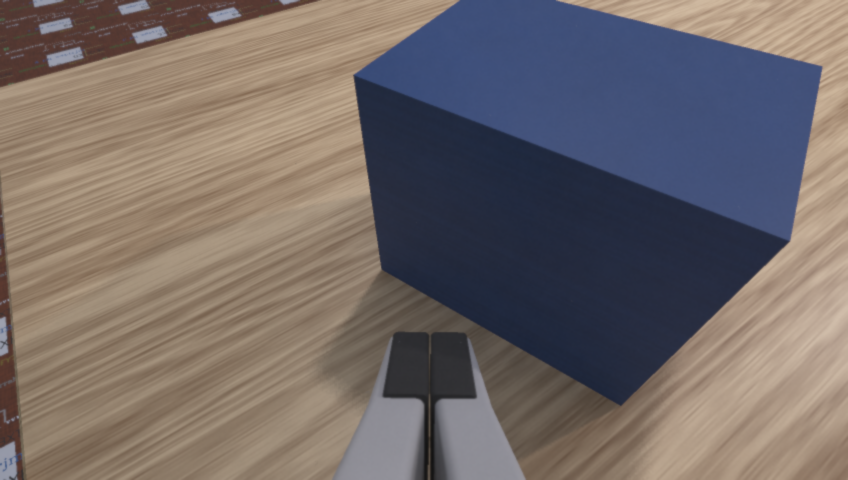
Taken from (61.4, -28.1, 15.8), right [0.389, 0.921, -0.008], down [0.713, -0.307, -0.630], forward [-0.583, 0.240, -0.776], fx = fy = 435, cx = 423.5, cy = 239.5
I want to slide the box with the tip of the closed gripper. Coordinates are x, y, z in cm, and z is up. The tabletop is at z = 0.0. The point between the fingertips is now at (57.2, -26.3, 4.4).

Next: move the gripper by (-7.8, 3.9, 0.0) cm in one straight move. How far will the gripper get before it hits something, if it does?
About 3.9 cm

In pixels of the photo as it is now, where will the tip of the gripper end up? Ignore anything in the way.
(443, 160)
